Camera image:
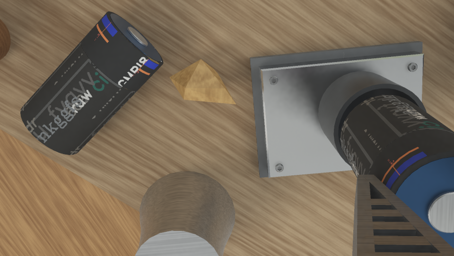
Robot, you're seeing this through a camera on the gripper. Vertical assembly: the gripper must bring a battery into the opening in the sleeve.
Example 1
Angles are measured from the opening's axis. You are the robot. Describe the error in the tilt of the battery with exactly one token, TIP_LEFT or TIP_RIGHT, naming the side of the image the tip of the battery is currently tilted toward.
TIP_RIGHT

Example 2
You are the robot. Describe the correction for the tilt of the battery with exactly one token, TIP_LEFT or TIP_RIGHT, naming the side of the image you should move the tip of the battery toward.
TIP_LEFT

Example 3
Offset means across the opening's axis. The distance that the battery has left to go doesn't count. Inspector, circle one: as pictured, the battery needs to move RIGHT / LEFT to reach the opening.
Right

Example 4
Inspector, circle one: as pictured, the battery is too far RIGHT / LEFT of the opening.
Left

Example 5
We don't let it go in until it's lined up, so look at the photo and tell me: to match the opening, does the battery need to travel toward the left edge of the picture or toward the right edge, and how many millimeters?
Toward the right edge, 1.1 mm
